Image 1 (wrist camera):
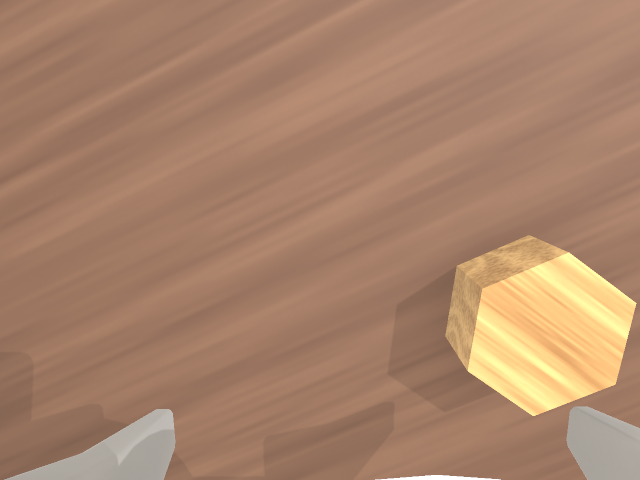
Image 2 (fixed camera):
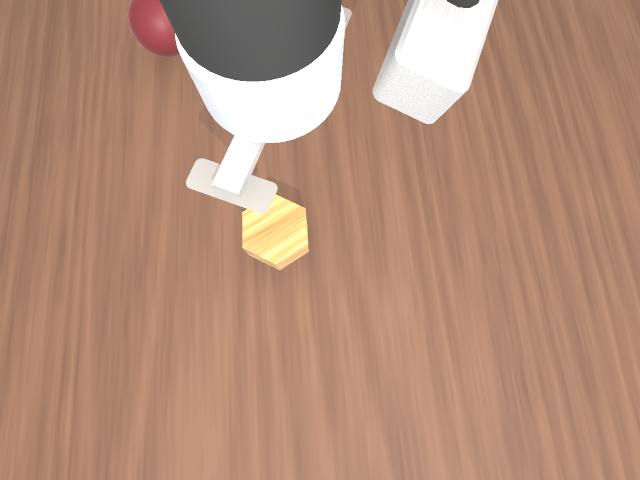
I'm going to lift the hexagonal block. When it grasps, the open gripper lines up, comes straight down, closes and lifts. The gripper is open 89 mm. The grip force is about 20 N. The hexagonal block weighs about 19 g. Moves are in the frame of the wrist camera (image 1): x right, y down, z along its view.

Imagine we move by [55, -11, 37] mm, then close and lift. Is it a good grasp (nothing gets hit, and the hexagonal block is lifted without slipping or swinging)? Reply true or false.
true

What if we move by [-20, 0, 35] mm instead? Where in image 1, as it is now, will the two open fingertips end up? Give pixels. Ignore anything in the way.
[147, 379] and [439, 377]

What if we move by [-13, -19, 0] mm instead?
[115, 343] and [508, 340]

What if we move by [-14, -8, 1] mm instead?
[113, 393] and [504, 391]
